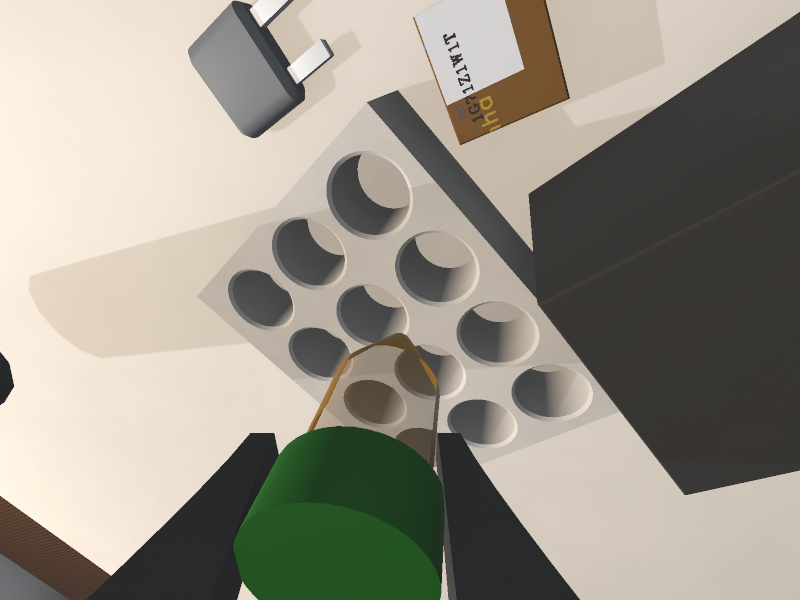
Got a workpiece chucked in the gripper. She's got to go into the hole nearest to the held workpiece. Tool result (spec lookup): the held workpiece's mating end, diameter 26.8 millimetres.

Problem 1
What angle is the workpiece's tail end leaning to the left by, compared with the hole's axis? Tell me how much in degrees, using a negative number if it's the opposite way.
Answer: -3

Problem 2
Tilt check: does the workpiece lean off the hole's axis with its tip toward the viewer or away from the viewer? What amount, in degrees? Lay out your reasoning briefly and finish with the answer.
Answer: Tip at (399, 342)
50 mm back along its center line: (363, 473)
If it were straight, that would be at (342, 490)
The difference has a component of 20.4 px toward the viewer
At about 2.89 px/mm, that's 20.4 / 2.89 = 7.1 mm
Its tail end leans asin(7.1 / 50) = 8° that way, so its tip points away from the viewer
So: 8 deg away

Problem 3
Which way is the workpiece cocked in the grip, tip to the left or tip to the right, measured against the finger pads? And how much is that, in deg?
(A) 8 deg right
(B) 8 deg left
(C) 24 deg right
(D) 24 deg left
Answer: A

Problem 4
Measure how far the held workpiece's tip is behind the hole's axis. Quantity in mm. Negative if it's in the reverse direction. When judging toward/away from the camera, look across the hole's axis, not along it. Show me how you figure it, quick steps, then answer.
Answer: Tip at (399, 342), hole at (436, 270)
Gap along the axis ≈ 38.0 mm
Pushed straight in, it lands at (423, 282)
Its miss has a component of 15.5 px away from the viewer
Scale that way ≈ 2.33 px/mm
Offset = 15.5 / 2.33 = 6.7 mm
So: 6.7

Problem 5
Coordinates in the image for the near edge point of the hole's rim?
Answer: (449, 236)

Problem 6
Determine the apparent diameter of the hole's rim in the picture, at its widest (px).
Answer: 78

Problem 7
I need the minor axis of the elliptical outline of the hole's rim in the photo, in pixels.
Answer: 68

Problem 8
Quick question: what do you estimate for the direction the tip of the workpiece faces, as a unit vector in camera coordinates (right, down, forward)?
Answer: [0.14, -0.42, 0.90]

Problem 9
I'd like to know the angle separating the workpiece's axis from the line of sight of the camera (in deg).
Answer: 32
